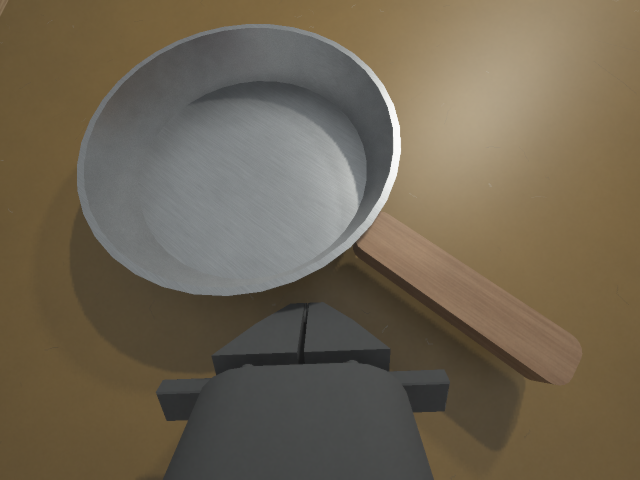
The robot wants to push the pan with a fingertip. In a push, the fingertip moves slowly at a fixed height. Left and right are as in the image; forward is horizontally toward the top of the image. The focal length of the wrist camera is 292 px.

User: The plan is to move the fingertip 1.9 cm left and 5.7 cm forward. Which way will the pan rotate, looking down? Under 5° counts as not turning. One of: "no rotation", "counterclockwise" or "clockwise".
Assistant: no rotation
